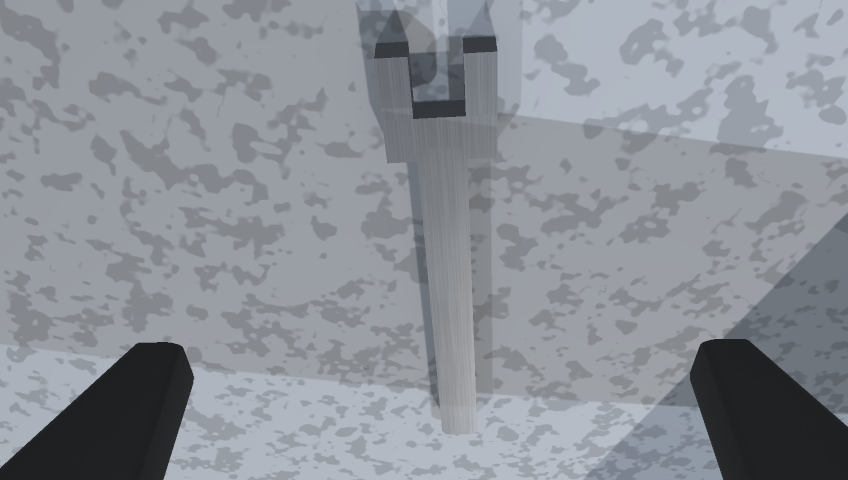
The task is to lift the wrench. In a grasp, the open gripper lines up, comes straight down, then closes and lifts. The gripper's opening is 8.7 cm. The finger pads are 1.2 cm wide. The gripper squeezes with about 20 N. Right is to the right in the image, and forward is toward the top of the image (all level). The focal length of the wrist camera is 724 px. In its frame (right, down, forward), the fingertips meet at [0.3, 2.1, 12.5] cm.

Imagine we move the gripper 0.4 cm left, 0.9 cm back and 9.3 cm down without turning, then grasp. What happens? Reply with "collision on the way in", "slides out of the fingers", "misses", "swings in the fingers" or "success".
success

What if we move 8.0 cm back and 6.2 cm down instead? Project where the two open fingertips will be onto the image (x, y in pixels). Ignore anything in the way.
[294, 363] and [575, 362]

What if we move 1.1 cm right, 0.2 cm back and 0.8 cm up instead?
[244, 406] and [770, 404]

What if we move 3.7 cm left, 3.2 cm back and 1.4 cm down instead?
[69, 400] and [469, 398]

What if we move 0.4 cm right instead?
[212, 361] and [719, 358]

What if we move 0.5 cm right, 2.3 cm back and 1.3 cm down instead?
[254, 382] and [675, 380]
